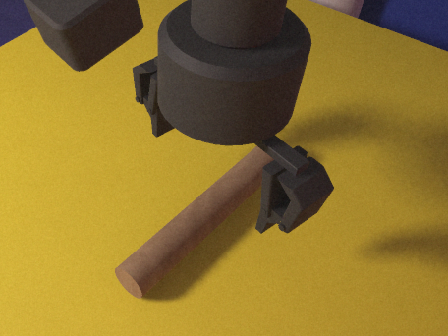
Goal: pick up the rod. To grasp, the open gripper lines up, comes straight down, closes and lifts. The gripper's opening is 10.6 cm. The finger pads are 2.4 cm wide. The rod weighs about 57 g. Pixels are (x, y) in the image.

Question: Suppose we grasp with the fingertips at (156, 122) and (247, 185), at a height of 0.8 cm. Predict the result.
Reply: A finger hits the rod on the way in.
